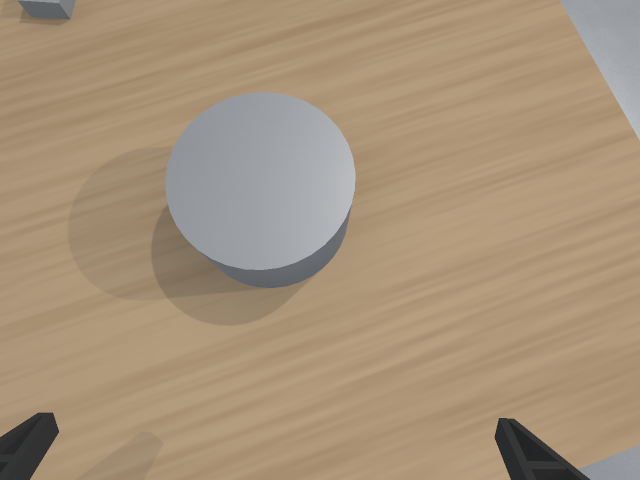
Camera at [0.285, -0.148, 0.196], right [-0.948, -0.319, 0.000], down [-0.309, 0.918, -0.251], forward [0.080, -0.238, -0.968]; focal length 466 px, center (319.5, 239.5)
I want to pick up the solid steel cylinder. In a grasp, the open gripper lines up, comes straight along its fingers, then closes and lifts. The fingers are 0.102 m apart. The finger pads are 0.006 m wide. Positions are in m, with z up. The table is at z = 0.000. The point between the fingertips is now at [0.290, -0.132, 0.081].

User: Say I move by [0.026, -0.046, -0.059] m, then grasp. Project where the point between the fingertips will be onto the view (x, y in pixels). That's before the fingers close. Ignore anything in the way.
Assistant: [267, 260]

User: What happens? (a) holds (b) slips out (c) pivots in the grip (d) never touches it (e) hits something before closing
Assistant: b

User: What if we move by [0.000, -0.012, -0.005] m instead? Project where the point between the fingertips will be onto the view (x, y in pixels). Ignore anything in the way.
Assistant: [294, 371]

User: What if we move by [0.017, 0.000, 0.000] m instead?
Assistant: [209, 401]
